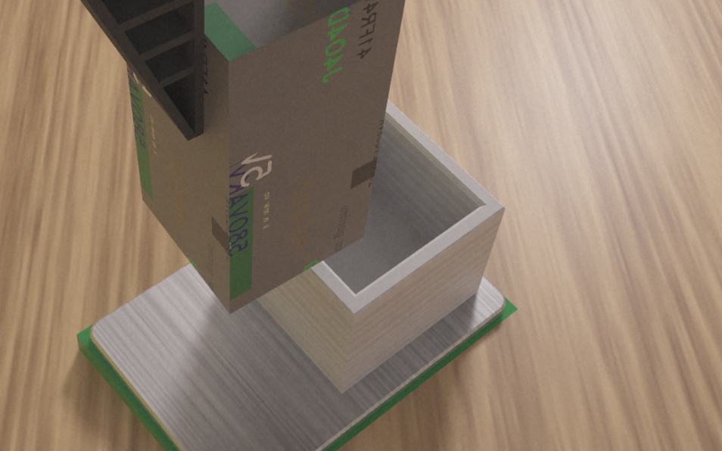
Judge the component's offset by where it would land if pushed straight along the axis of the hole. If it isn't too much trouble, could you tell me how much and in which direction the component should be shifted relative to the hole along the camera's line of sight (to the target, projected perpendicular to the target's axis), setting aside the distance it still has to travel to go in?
22.1 mm away from the camera

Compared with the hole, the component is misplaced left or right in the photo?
Left

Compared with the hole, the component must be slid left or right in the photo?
Right

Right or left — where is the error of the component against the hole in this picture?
Left

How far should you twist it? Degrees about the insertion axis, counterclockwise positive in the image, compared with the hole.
+4

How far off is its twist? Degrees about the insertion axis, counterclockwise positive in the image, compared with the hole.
-4
